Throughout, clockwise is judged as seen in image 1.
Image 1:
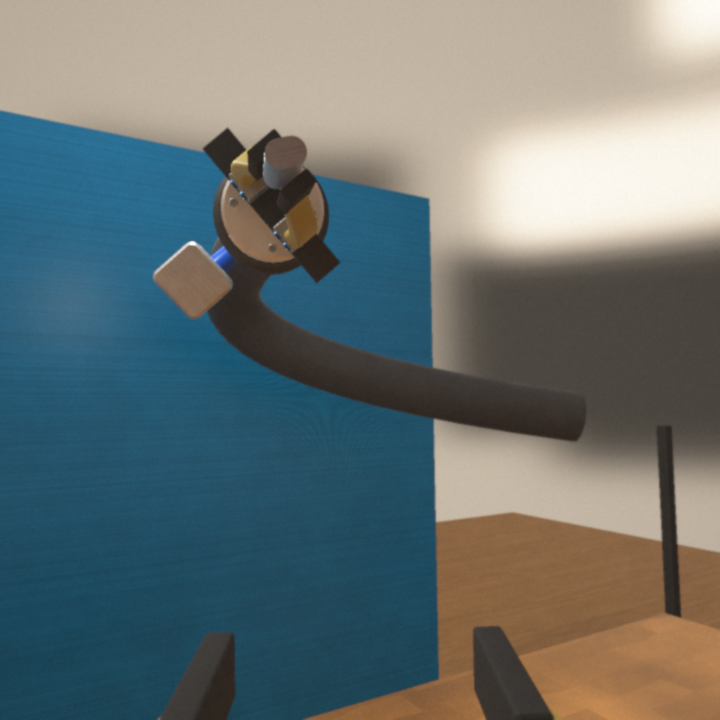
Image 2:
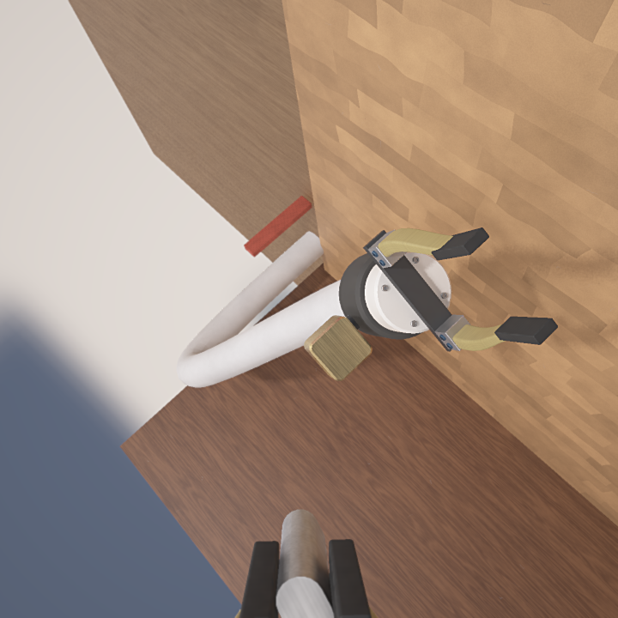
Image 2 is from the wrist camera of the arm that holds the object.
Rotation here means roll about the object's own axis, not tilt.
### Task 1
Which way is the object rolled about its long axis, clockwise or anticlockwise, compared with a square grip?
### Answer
Clockwise
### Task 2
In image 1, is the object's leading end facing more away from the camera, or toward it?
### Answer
Toward
